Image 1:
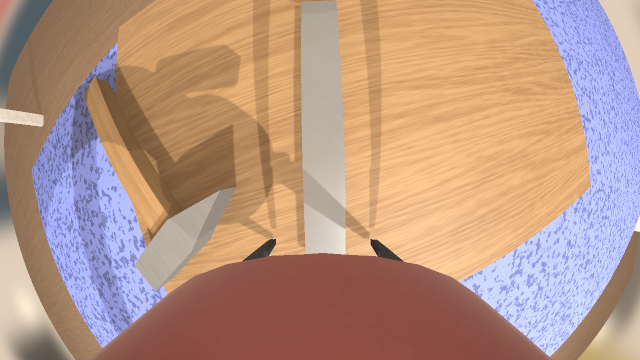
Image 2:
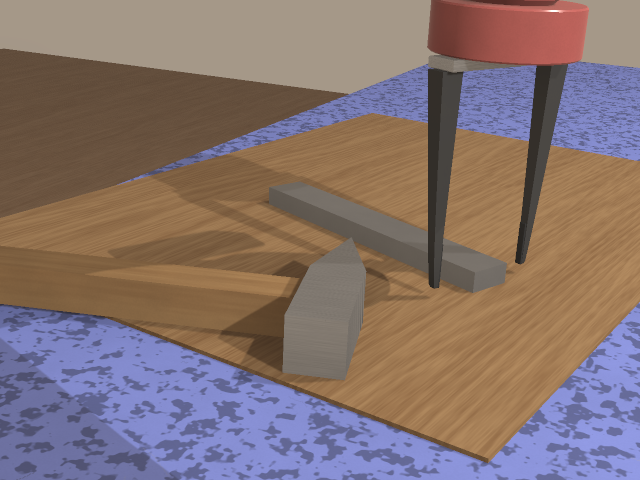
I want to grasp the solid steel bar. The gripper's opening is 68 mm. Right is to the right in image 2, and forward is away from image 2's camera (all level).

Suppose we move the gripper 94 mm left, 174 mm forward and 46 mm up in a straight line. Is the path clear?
Yes.
